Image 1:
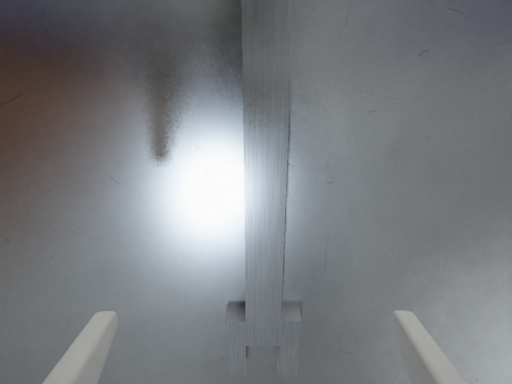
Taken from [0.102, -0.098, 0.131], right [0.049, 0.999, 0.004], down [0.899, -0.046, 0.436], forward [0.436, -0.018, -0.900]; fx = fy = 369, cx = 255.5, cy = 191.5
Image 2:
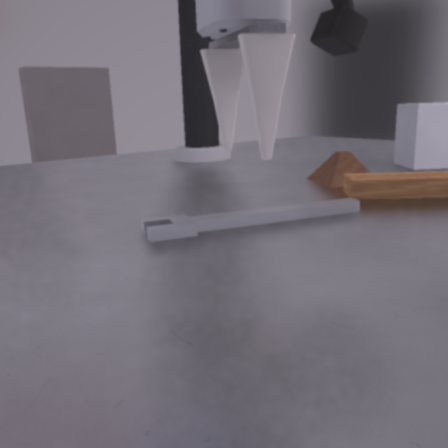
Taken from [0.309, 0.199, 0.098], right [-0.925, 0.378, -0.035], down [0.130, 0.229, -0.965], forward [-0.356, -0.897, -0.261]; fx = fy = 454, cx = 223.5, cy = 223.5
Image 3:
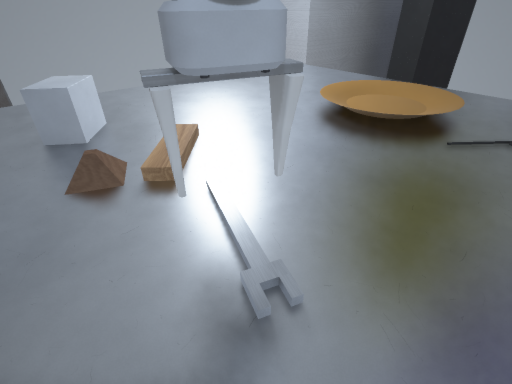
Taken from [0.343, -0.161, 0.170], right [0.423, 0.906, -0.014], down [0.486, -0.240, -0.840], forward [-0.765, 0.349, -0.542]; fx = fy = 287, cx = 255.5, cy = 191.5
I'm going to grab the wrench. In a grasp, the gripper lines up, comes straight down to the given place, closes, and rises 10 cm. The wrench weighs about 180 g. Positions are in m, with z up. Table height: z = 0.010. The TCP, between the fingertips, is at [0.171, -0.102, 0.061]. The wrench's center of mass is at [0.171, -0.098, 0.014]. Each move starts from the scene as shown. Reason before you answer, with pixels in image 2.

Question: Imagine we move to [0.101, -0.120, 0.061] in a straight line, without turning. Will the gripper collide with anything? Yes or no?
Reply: Path of the gripper's tip: [245, 153] to [313, 145]
Height above the table: 0.051 m to 0.051 m
Nothing is in the way.
Answer: No

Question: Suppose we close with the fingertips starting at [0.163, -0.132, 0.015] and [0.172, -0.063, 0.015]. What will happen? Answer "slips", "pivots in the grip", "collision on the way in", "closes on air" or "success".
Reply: Open fingertips: [239, 207] and [269, 228]
Their height above the table: 0.005 m
Way in: clear.
The fingers overlap it by 0.004 m from their tips.
Width at the pads: 0.013 m
Once gripped, the pads press on it head-on.
Weight: about 180 g
Center of mass: [249, 217], 0.003 m horizontally from the middle of where it's gripped
The pads can hold that.
Answer: success

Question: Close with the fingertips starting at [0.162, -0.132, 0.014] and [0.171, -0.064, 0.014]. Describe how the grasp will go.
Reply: Open fingertips: [240, 207] and [270, 228]
Their height above the table: 0.004 m
Way in: clear.
The fingers overlap it by 0.004 m from their tips.
Width at the pads: 0.013 m
Once gripped, the pads press on it head-on.
Weight: about 180 g
Center of mass: [249, 217], 0.004 m horizontally from the middle of where it's gripped
The pads can hold that.
Answer: It's held firmly, and lifts cleanly.

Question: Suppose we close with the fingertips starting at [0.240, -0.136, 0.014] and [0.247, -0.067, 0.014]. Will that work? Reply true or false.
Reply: Open fingertips: [146, 217] and [159, 243]
Their height above the table: 0.004 m
Way in: clear.
The fingers overlap it by 0.004 m from their tips.
Width at the pads: 0.031 m
Once gripped, the pads press on it head-on.
Weight: about 180 g
Center of mass: [249, 217], 0.073 m horizontally from the middle of where it's gripped
The pads can hold that.
Answer: true

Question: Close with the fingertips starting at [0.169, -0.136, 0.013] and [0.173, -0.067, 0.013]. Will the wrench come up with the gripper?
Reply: Open fingertips: [230, 208] and [265, 229]
Their height above the table: 0.003 m
Way in: clear.
The fingers overlap it by 0.006 m from their tips.
Width at the pads: 0.013 m
Once gripped, the pads press on it head-on.
Weight: about 180 g
Center of mass: [249, 217], 0.001 m horizontally from the middle of where it's gripped
The pads can hold that.
Answer: Yes.

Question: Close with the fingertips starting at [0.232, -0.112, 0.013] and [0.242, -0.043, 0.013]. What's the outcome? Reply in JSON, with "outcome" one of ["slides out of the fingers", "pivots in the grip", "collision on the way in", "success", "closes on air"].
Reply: Open fingertips: [163, 225] and [178, 255]
Their height above the table: 0.003 m
Way in: a finger hits the wrench at [164, 217].
Answer: {"outcome": "collision on the way in"}

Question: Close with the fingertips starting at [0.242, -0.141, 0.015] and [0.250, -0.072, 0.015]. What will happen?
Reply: Open fingertips: [141, 215] and [151, 240]
Their height above the table: 0.005 m
Way in: clear.
The fingers overlap it by 0.003 m from their tips.
Width at the pads: 0.030 m
Once gripped, the pads press on it head-on.
Weight: about 180 g
Center of mass: [249, 217], 0.076 m horizontally from the middle of where it's gripped
The pads can hold that.
Answer: It's held firmly, and lifts cleanly.

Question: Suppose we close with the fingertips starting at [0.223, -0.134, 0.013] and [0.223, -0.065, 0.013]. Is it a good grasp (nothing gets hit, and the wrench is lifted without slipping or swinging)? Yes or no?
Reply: Open fingertips: [168, 216] and [196, 239]
Their height above the table: 0.003 m
Way in: clear.
The fingers overlap it by 0.005 m from their tips.
Width at the pads: 0.030 m
Once gripped, the pads press on it head-on.
Weight: about 180 g
Center of mass: [249, 217], 0.052 m horizontally from the middle of where it's gripped
The pads can hold that.
Answer: Yes
